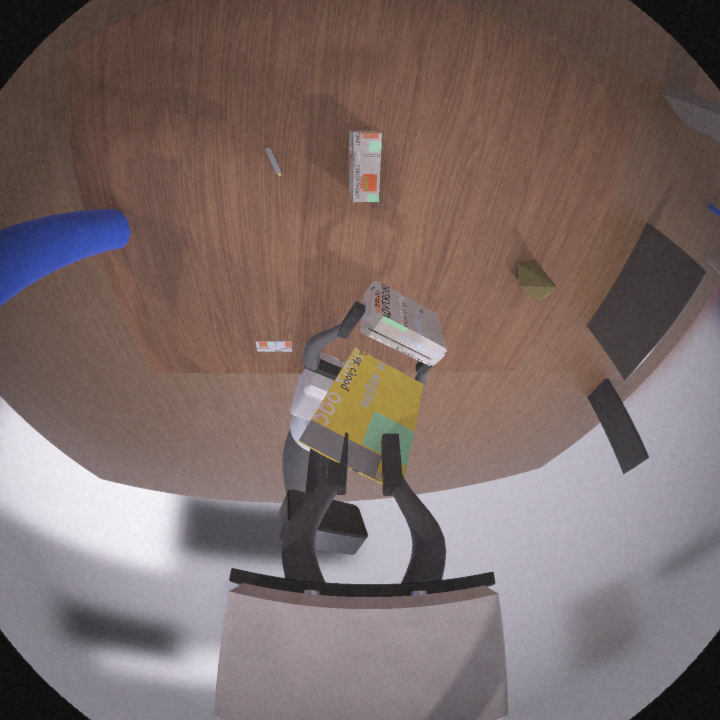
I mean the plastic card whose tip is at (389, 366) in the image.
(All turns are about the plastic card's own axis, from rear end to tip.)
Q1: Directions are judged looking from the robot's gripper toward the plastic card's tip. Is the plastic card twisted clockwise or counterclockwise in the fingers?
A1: clockwise
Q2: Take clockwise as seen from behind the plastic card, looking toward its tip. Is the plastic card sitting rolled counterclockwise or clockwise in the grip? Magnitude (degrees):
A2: 21° clockwise
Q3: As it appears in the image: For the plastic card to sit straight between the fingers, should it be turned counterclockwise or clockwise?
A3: counterclockwise
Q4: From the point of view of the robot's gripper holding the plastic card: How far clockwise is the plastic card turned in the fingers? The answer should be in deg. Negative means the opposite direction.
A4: 21
